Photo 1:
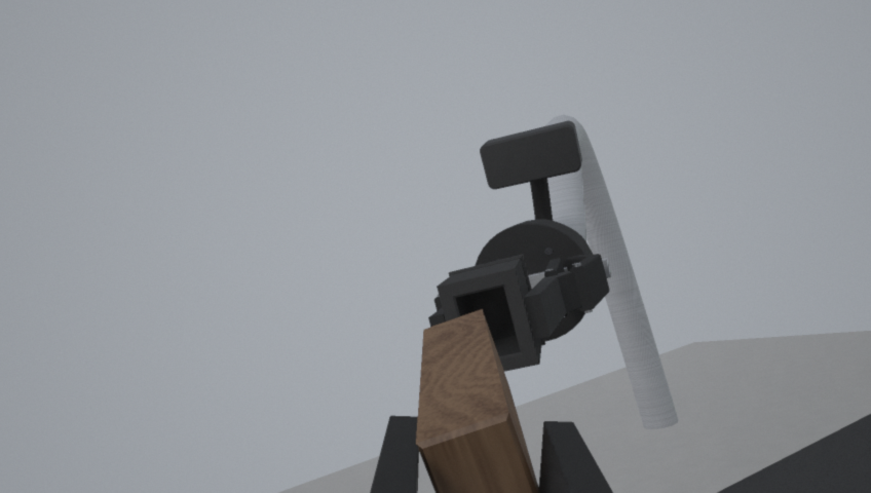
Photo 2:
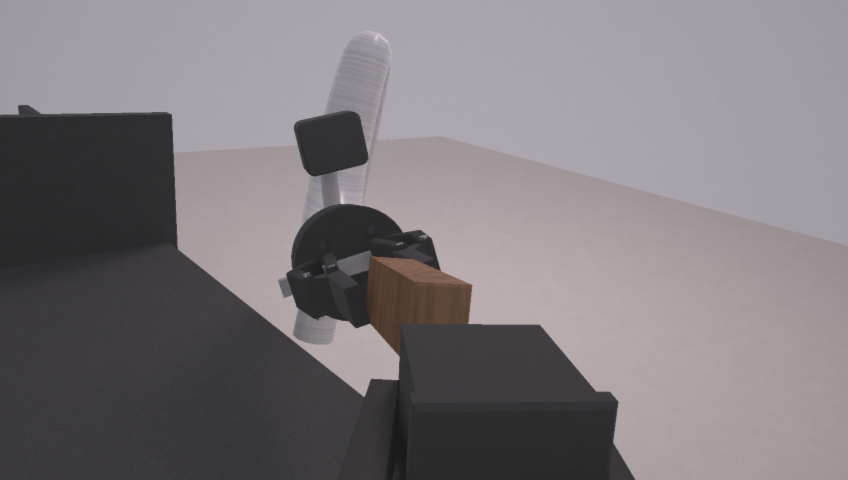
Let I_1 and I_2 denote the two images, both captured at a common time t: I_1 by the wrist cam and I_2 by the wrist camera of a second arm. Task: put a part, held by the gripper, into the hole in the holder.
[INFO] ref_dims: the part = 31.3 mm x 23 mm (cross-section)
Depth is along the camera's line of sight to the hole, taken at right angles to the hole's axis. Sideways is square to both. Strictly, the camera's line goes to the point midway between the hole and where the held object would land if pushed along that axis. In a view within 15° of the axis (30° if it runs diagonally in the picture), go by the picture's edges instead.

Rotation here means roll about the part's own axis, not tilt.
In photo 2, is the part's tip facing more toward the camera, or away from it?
Toward

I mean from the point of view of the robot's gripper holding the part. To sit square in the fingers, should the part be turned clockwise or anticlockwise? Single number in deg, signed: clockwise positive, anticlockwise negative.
+22

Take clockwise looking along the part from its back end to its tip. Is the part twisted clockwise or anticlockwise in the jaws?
Anticlockwise

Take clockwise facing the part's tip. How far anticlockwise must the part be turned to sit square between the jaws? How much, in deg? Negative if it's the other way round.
+22

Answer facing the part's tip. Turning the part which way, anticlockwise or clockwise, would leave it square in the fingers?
Anticlockwise
